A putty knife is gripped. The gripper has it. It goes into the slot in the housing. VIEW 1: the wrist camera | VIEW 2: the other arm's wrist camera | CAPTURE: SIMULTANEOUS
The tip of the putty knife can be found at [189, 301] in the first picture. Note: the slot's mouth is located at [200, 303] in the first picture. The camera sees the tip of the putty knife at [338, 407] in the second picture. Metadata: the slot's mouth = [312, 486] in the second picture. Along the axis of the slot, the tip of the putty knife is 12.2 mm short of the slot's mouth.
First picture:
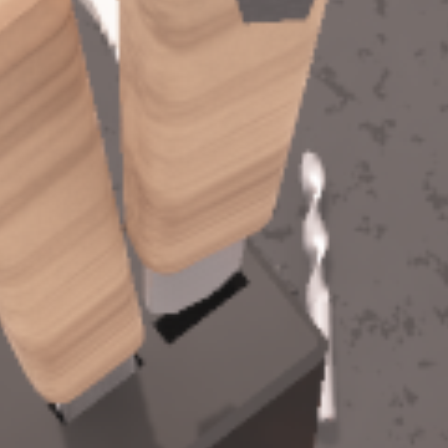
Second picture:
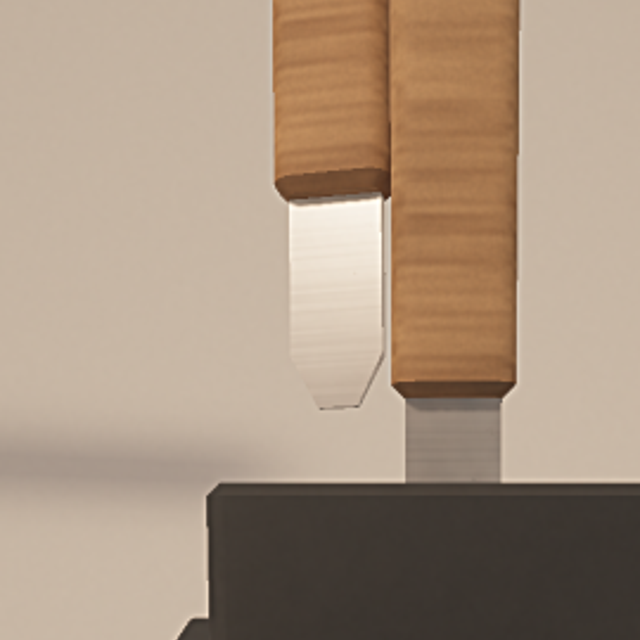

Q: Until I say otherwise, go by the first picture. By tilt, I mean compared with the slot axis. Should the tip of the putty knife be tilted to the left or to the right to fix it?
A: The tip should be tilted to the right.
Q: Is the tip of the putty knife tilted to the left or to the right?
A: The tip is tilted to the left.
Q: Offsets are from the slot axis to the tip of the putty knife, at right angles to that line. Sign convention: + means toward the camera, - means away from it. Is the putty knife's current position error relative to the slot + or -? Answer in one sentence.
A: The error is +.
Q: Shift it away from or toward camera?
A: Away
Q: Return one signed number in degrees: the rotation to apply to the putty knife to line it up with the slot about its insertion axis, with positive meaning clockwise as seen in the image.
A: -10
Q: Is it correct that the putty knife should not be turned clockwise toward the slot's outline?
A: Yes
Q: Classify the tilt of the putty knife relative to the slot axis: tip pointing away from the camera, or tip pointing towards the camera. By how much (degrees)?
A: Away, 6°
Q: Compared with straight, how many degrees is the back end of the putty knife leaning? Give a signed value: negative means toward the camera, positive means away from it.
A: -6°
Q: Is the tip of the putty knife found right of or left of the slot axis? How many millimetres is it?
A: Left, 2 mm
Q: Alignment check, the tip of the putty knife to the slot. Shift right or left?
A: Right
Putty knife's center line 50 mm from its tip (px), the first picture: [205, 160]
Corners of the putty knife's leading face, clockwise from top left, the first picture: [169, 307], [206, 288], [209, 295], [173, 314]
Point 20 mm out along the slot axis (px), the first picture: [195, 246]
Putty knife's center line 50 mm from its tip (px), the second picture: [335, 89]
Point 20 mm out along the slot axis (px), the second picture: [311, 352]
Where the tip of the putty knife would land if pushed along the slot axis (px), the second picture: [339, 486]
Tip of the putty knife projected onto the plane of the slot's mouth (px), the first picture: [193, 332]
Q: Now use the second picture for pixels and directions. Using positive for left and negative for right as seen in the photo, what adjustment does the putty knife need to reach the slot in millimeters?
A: +4 mm
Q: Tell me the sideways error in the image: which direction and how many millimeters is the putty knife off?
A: Right, 4 mm
